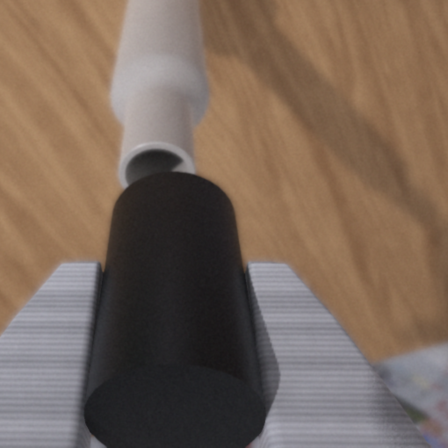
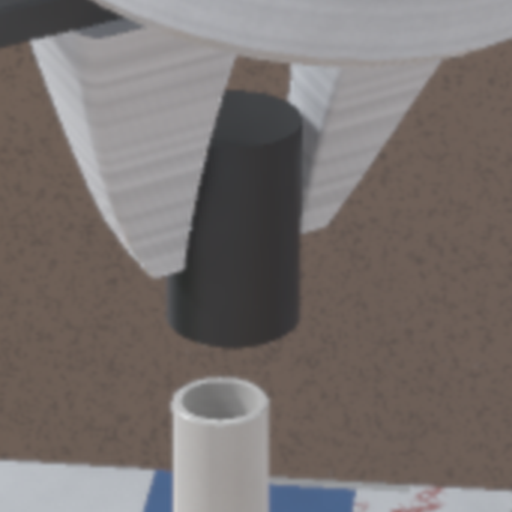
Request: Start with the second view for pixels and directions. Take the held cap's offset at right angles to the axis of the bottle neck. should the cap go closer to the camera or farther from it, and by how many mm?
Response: closer to the camera, 2.1 mm
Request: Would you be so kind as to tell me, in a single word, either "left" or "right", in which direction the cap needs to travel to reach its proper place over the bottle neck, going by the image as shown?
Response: left
